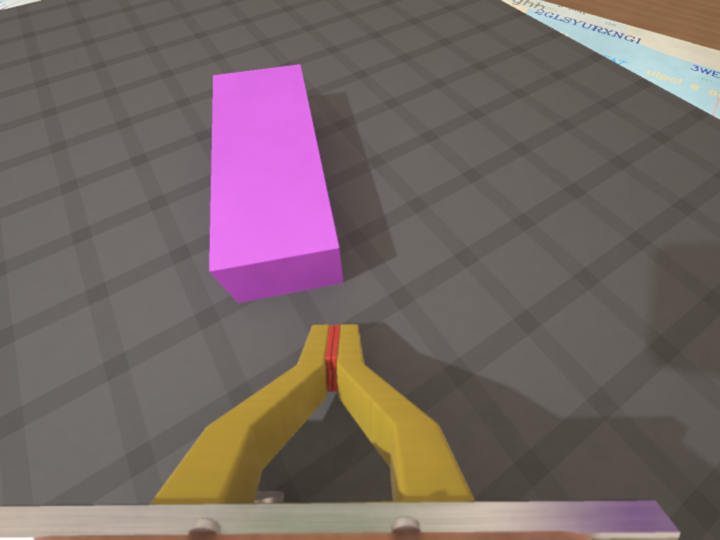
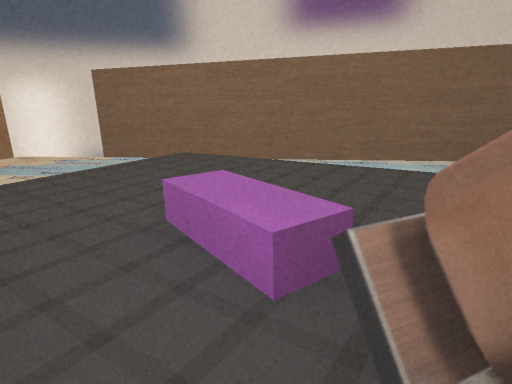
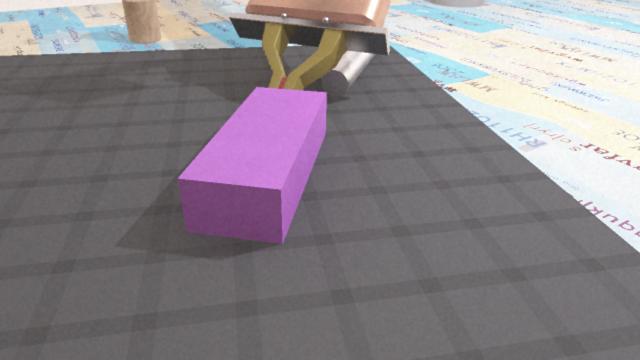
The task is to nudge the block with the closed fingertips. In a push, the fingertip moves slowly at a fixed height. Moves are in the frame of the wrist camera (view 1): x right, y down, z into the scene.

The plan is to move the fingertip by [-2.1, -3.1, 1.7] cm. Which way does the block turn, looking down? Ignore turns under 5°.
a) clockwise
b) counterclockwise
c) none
c

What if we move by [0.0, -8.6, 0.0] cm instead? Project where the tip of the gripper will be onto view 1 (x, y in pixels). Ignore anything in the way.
[335, 115]

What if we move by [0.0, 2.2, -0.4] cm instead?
[335, 402]
